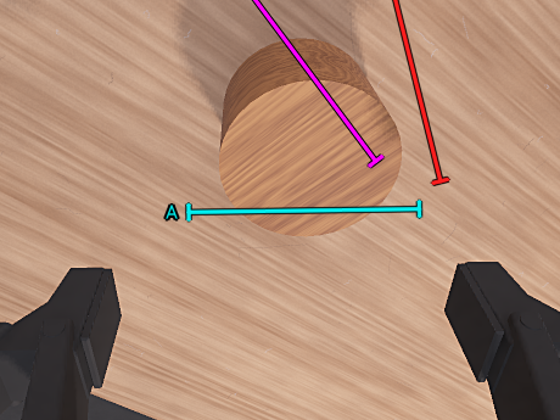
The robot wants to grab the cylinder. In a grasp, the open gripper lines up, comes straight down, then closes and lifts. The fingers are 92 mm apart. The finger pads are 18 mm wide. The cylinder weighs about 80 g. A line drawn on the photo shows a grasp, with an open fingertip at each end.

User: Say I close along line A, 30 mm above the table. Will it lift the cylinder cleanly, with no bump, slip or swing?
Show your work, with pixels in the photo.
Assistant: Open fingertips: (188, 212) and (419, 209)
Way in: clear.
The fingers overlap it by 14 mm from their tips.
They meet a corner or a slope.
That's too steep for friction to hold.
Answer: No.
